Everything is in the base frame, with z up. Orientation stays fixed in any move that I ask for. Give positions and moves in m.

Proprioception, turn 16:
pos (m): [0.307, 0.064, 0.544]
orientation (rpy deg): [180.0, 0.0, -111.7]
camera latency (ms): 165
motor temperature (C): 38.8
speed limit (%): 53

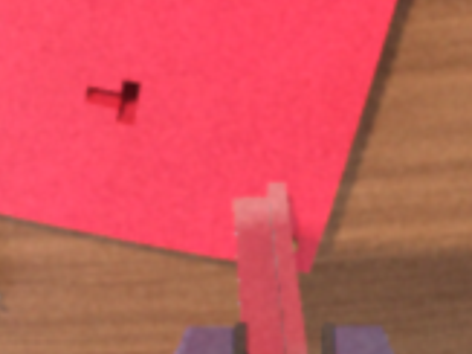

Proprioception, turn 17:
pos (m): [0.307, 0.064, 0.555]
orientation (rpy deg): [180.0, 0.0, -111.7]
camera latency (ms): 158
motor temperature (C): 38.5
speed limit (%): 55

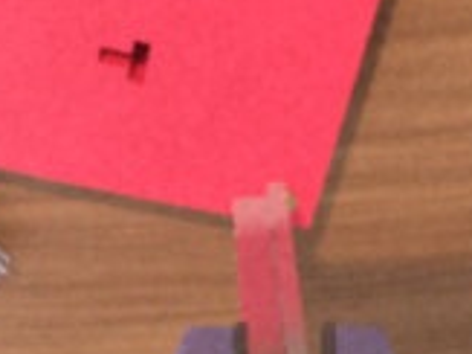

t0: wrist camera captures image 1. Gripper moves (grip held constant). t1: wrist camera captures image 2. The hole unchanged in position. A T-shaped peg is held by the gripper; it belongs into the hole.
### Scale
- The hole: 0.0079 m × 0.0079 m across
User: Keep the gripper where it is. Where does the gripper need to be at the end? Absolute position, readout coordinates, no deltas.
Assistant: [0.307, 0.064, 0.555]
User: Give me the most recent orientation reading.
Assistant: [180.0, 0.0, -111.7]
